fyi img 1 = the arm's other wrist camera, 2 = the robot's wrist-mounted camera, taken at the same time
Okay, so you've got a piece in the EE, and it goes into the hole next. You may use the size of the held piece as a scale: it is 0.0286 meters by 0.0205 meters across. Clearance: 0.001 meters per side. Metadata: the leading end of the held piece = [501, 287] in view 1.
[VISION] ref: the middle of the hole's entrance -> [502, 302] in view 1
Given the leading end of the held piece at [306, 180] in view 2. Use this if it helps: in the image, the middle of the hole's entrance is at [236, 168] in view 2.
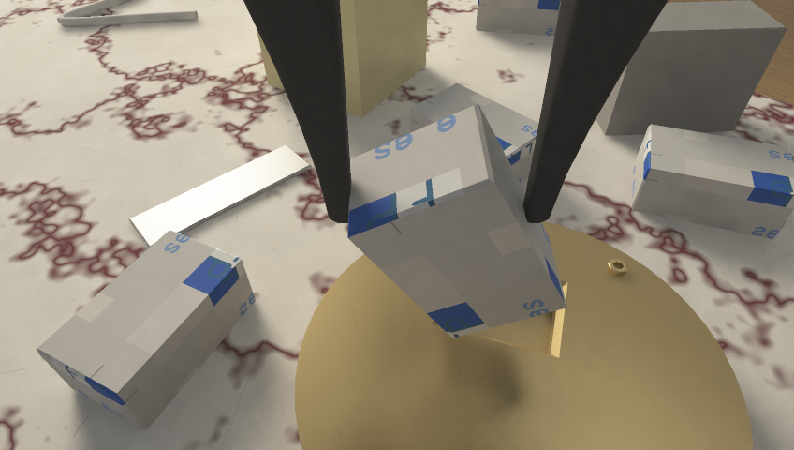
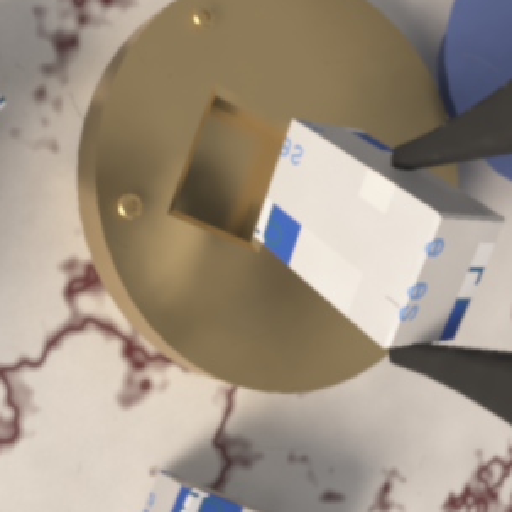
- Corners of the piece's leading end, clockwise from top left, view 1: [449, 271], [546, 240], [564, 307], [456, 335]
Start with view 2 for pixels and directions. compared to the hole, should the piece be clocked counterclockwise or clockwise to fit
clockwise
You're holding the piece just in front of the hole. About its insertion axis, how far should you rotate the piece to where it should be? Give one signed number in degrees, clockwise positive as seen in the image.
+18°
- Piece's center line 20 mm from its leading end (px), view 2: [357, 217]
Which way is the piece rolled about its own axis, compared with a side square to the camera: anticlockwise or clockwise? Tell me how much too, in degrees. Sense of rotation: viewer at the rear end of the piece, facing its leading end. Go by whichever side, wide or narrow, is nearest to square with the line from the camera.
23° anticlockwise
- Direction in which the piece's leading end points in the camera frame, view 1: [0.48, 0.54, 0.69]
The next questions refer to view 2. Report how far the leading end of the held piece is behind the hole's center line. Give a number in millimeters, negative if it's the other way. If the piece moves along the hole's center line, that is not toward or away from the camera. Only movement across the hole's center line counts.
8
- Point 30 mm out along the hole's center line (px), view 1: [517, 229]
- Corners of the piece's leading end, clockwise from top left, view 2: [292, 121], [355, 131], [318, 233], [256, 231]
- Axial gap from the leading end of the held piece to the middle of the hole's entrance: 18 mm
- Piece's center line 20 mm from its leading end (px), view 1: [471, 247]
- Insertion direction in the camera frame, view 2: [-0.66, 0.00, 0.75]
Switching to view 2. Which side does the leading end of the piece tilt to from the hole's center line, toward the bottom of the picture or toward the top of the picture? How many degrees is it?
29° up
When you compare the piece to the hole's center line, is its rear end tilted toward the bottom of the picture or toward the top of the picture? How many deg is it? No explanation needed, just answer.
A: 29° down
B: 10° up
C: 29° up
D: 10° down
A
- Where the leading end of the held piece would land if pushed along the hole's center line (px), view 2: [266, 186]
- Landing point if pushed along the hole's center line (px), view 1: [493, 329]
